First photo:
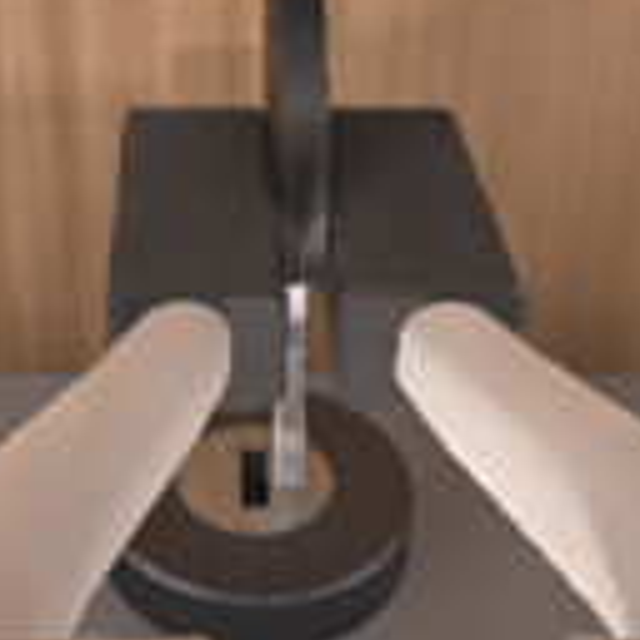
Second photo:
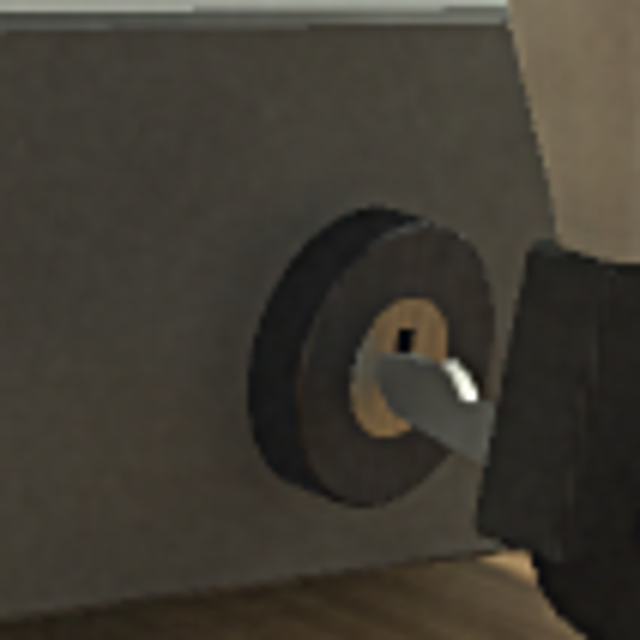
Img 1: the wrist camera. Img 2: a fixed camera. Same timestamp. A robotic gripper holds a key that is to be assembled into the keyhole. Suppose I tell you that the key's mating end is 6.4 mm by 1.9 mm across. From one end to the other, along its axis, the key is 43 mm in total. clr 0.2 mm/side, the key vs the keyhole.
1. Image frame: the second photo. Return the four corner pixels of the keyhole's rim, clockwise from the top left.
[397, 330], [415, 328], [401, 404], [384, 406]
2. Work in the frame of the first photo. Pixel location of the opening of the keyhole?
[254, 478]
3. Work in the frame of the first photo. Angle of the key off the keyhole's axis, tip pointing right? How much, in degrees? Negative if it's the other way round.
2
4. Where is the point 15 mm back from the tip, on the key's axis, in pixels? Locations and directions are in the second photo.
[513, 437]
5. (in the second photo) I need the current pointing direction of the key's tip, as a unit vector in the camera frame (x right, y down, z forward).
[-0.65, -0.45, 0.61]
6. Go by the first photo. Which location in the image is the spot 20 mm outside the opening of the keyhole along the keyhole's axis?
[260, 274]
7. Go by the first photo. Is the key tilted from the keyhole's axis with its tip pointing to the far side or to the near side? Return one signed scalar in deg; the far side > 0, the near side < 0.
-9
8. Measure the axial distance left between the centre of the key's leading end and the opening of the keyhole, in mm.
0.3
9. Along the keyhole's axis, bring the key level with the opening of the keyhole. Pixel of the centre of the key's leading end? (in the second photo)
[380, 362]
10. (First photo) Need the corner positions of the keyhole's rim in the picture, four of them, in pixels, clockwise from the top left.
[238, 449], [266, 449], [270, 508], [241, 508]
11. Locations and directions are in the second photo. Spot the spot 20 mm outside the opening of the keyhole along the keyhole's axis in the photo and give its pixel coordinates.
[581, 429]
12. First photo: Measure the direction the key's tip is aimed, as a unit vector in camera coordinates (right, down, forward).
[0.02, 0.94, 0.35]
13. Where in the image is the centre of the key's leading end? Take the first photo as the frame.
[288, 480]
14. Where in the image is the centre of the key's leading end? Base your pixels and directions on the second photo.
[383, 363]
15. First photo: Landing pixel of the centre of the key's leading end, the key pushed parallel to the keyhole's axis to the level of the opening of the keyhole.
[287, 483]
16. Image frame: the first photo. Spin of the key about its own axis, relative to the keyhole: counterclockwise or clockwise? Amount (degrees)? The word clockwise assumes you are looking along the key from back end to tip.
0°
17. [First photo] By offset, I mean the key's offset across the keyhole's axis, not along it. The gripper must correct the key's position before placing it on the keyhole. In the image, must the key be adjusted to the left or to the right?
To the left
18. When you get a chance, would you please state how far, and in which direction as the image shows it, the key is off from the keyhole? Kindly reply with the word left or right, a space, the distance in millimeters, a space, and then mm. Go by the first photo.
right 2.7 mm
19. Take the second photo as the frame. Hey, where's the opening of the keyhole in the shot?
[399, 367]
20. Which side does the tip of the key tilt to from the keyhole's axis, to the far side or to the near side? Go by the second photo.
near side
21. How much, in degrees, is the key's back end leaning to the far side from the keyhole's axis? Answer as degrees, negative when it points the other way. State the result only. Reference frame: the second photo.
4
